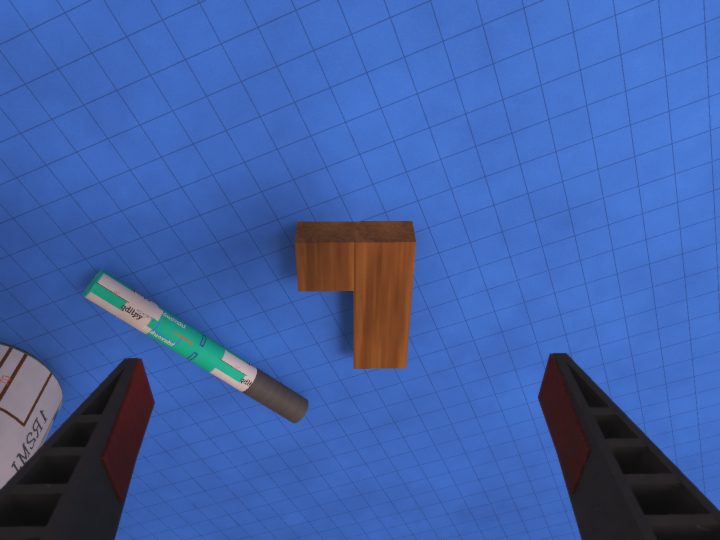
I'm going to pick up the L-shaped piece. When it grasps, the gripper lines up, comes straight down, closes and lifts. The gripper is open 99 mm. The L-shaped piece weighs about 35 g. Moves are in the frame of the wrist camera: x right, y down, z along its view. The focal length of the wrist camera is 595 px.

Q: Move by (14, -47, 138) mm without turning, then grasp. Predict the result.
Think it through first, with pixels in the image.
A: Open fingertips: (279, 229) and (483, 227)
Their height above the table: 4 mm
Way in: clear.
The fingers overlap it by 14 mm from their tips.
Width at the pads: 56 mm
Once gripped, the pads press on it head-on.
Weight: about 35 g
Center of mass: (368, 288), 33 mm horizontally from the middle of where it's gripped
The pads can hold that.
Answer: It's held firmly, and lifts cleanly.
